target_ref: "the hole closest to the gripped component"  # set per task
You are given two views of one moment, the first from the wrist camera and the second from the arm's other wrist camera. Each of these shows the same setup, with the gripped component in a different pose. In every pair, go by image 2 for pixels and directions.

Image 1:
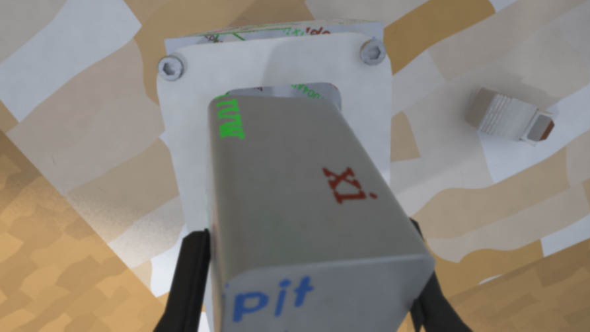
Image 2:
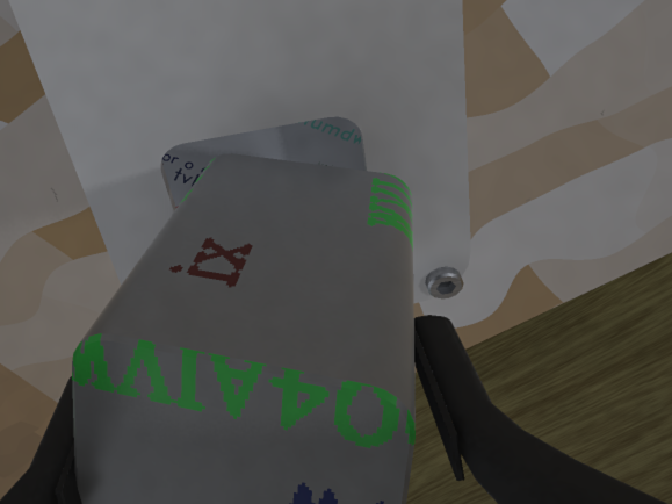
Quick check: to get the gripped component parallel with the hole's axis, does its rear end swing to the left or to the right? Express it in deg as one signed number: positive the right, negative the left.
+13
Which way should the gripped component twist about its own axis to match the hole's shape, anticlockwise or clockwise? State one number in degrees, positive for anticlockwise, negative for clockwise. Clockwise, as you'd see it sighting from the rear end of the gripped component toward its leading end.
+12
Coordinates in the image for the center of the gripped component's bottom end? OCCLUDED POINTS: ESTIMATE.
[300, 255]
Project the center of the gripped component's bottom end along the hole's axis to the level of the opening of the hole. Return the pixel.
[294, 213]

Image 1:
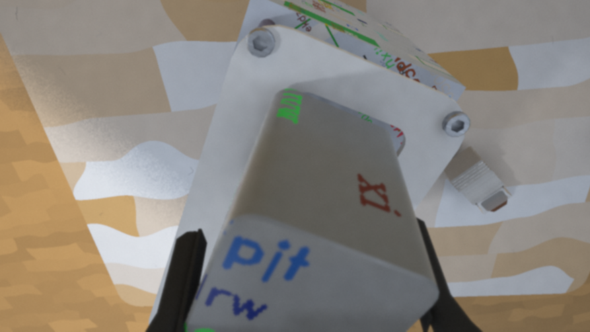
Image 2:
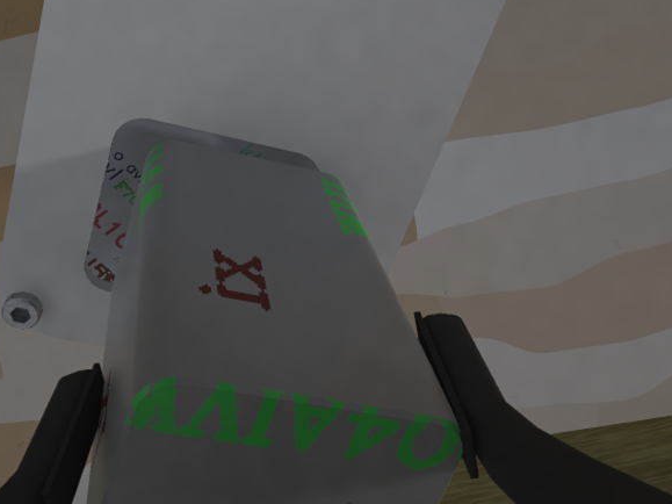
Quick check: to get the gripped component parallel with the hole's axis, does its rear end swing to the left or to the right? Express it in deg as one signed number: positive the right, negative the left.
-3
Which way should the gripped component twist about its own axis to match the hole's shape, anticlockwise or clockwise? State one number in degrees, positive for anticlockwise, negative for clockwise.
+1
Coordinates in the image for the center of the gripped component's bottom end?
[226, 243]
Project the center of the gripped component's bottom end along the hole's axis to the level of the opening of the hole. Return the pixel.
[226, 234]
